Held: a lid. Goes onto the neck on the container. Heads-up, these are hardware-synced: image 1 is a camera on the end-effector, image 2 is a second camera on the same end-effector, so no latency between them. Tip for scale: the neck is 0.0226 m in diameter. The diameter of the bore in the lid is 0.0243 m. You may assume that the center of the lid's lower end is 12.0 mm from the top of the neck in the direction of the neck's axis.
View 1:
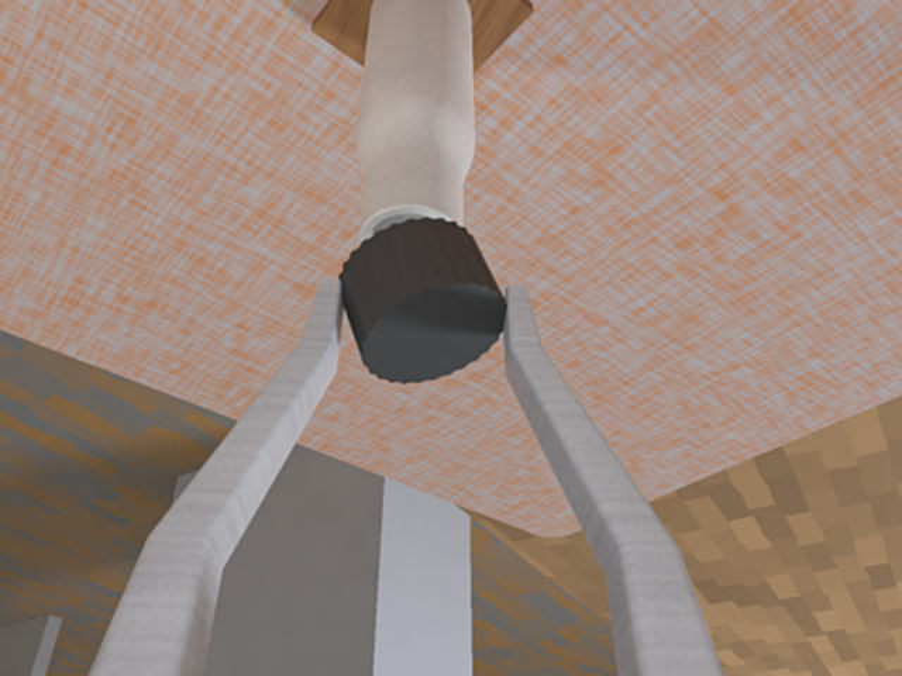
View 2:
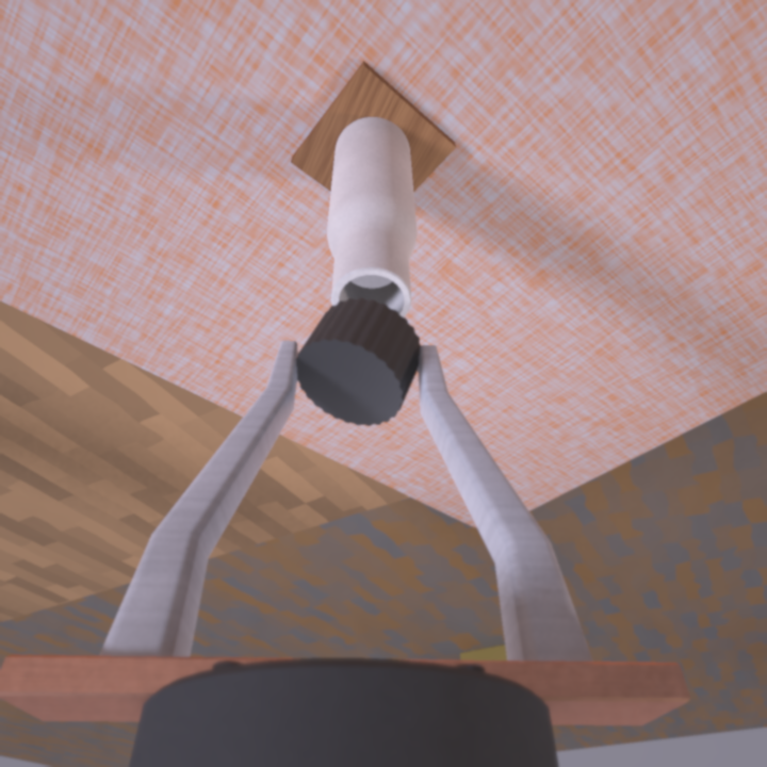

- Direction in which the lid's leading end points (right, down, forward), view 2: [0.33, -0.67, 0.67]
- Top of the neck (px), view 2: [371, 301]
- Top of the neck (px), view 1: [410, 245]
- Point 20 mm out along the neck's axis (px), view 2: [371, 350]
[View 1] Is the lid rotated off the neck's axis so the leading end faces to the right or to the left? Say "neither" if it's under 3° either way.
Left
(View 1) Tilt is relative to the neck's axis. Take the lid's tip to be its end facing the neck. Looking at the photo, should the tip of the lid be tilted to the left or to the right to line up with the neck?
To the right.
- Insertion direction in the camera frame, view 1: [0.00, -0.79, 0.61]
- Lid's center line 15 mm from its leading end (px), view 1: [432, 327]
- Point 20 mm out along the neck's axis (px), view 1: [407, 316]
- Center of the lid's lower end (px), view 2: [370, 342]
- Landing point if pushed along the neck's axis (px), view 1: [410, 229]
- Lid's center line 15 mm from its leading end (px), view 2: [350, 379]
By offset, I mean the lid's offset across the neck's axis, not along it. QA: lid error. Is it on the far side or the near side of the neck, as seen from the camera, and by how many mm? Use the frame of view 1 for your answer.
Near side, 5 mm
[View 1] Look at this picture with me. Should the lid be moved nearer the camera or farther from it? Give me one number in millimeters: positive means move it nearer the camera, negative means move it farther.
-5 mm
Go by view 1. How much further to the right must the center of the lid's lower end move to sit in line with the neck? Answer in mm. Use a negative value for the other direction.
0
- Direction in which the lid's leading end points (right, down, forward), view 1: [-0.33, -0.76, 0.55]
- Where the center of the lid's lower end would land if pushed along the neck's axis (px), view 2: [371, 314]
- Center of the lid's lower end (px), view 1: [408, 271]
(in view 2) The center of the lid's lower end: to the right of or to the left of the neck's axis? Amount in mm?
0 mm
